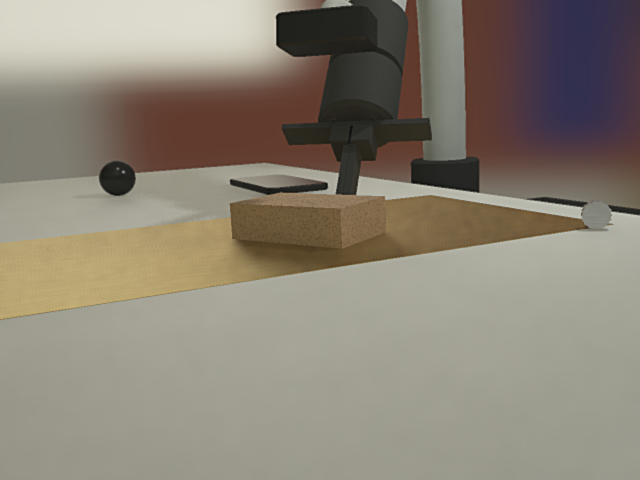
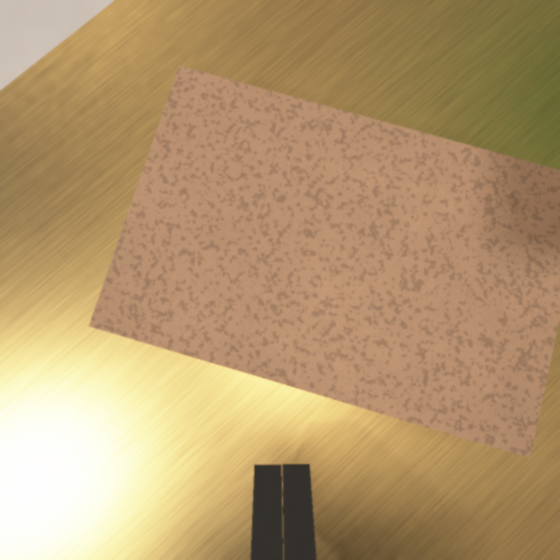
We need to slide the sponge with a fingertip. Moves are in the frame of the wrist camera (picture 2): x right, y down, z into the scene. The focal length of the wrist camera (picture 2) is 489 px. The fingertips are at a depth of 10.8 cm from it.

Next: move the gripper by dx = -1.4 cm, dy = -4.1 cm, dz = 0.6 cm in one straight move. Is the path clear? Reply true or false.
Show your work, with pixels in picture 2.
Path of the gripper's tip: (282, 490) to (222, 302)
Height above the table: 1.4 cm to 1.4 cm
After 1.9 cm, a finger hits the sponge at (280, 379).
Answer: false
